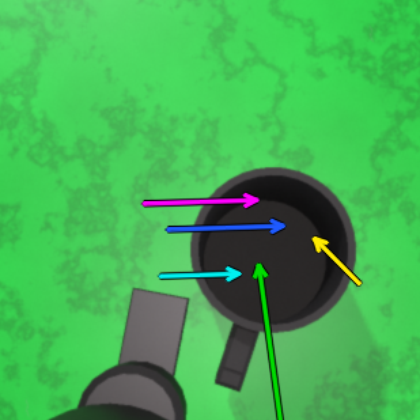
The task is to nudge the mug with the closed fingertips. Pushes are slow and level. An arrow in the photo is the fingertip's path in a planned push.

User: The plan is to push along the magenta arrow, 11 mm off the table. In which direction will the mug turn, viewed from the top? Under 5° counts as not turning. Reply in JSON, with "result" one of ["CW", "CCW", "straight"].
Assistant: {"result": "CW"}
